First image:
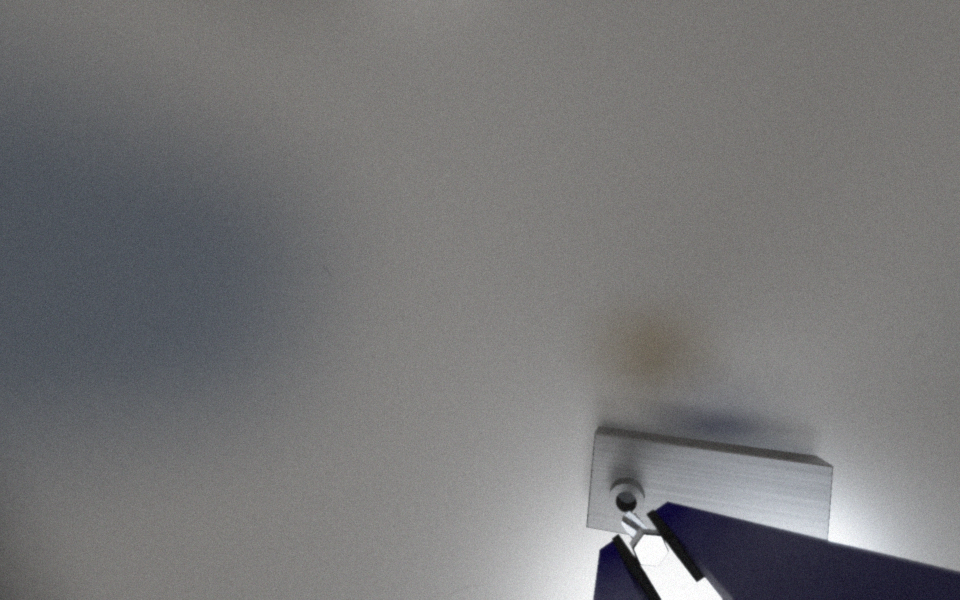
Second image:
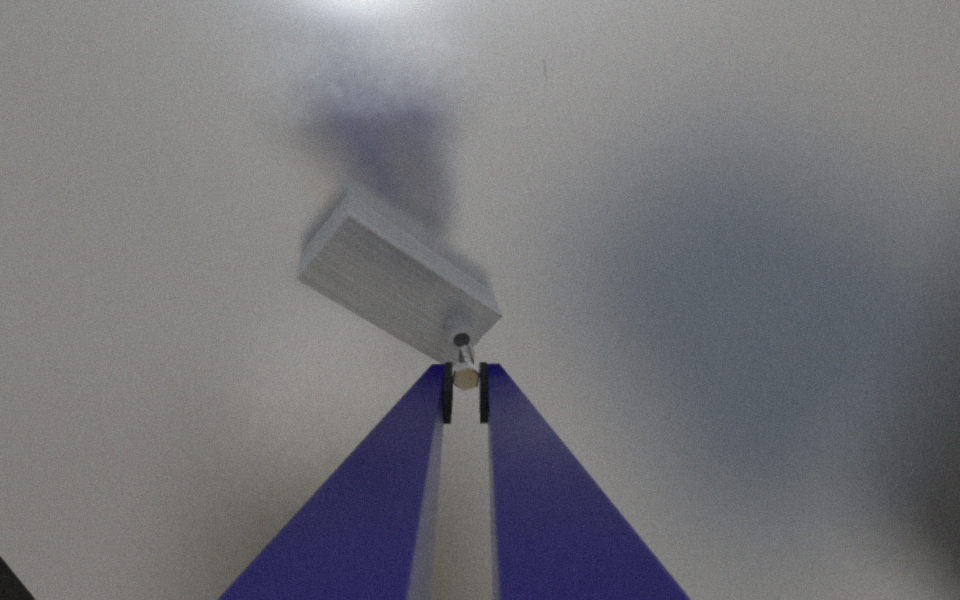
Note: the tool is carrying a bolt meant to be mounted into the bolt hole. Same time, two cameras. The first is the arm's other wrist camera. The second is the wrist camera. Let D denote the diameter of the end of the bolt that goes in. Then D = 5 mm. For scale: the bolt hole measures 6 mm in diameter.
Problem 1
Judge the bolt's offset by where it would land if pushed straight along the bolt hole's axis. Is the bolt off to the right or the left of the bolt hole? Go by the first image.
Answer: It's off to the right.

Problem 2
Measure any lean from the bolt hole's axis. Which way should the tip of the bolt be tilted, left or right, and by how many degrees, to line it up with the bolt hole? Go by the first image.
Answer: Right, 15 degrees

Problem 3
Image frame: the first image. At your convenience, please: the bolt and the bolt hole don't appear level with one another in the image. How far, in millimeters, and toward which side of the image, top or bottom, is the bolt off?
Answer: Toward the bottom, 2.3 mm

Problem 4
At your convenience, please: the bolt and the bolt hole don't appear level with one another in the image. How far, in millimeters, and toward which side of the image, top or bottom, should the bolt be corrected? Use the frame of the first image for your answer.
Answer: Toward the top, 2.3 mm

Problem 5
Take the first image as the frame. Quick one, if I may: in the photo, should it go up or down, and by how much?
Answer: Up, 2.3 mm

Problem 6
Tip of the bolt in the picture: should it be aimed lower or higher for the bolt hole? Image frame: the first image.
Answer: lower
